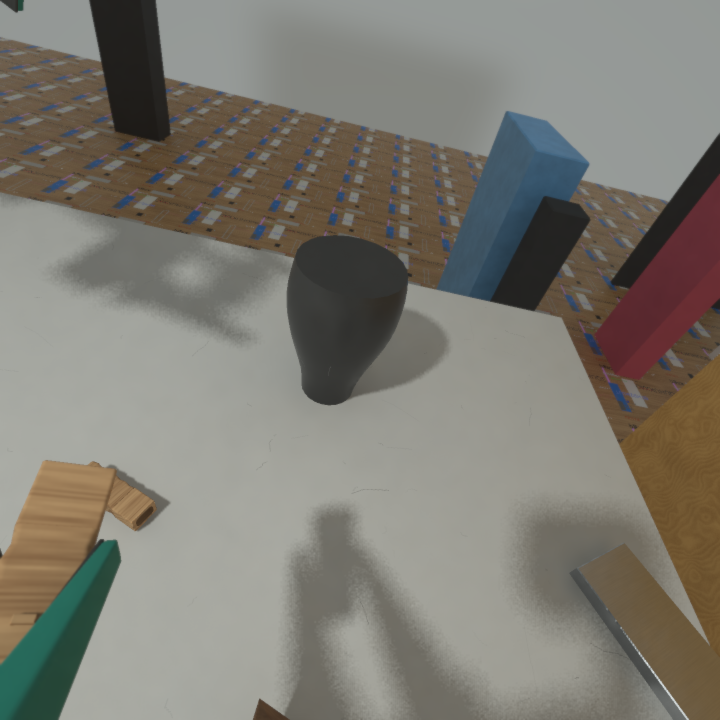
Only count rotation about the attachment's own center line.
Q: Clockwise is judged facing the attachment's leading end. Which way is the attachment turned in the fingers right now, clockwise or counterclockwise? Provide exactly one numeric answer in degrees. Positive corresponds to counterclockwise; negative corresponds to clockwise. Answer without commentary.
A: 28
